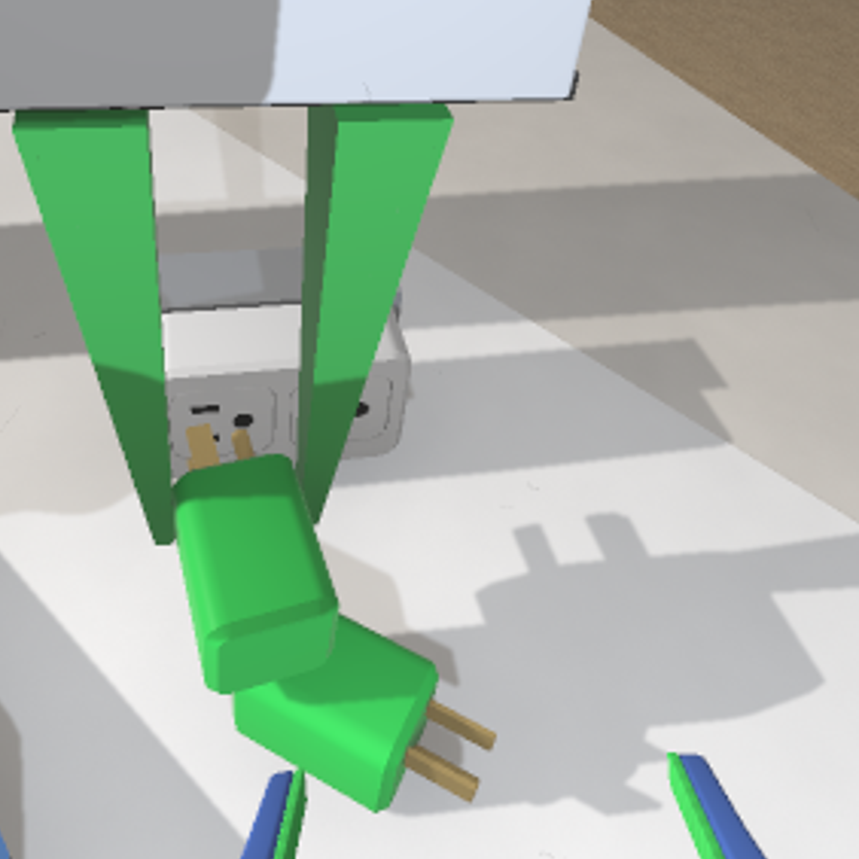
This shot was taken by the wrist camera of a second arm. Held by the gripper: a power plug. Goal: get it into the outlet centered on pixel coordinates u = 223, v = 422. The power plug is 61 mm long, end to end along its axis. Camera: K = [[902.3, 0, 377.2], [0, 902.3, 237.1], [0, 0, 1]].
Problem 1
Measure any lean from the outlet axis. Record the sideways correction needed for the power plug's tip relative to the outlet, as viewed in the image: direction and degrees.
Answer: Right, 7°

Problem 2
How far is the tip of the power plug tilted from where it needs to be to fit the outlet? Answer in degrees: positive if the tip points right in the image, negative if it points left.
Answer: -7°

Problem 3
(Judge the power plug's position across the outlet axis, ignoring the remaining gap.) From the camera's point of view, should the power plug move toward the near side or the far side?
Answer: Toward the far side.

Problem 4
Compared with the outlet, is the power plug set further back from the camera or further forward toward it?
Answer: Further forward

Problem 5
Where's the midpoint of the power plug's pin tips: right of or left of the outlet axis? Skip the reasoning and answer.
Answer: left

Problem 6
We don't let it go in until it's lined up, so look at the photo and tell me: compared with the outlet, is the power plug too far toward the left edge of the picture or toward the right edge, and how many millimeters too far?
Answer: Toward the left edge, 2.0 mm

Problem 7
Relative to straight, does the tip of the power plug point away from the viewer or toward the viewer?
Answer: toward
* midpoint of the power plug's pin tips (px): [217, 438]
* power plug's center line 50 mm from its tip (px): [262, 609]
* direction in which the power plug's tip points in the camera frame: [-0.33, -0.61, 0.72]
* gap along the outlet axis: 20.9 mm
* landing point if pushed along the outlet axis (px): [211, 381]
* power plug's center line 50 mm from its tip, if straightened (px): [233, 609]
